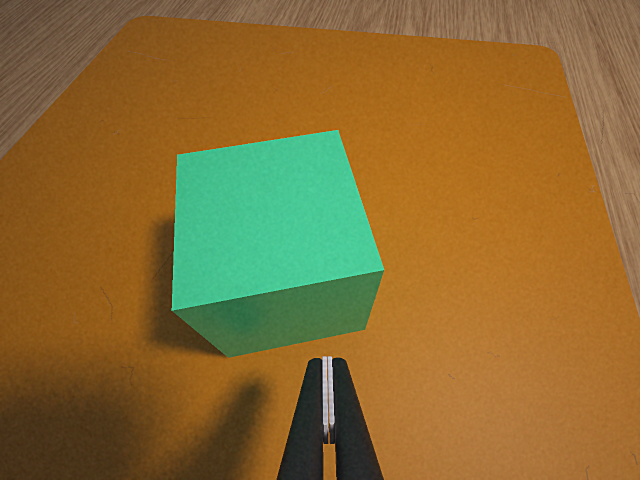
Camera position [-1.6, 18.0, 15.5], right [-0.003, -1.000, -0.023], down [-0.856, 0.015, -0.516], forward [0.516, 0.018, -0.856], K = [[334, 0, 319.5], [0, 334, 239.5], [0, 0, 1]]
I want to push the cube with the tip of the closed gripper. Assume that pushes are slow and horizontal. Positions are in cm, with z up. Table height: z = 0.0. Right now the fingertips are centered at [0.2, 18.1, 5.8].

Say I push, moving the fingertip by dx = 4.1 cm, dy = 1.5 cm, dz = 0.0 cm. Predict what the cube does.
It slides along with almost no turn.
